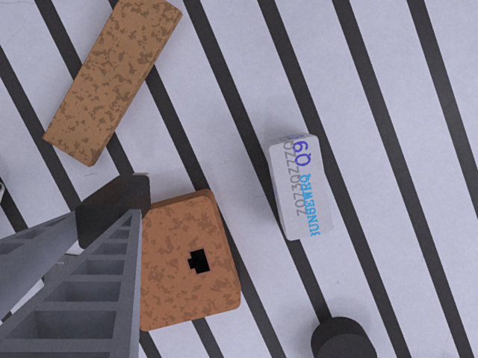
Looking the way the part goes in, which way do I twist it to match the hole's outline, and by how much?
Counterclockwise, 15°

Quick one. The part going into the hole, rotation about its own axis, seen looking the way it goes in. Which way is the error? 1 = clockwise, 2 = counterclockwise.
1

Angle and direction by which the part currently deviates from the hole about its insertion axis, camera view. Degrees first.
15° clockwise

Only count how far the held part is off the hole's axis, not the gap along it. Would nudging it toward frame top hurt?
Yes

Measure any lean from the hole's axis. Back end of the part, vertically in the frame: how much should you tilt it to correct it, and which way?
3°, up

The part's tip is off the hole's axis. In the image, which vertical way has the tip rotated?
Up

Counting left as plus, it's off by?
26.1 mm

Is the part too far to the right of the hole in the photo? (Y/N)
N

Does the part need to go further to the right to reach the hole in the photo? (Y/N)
Y
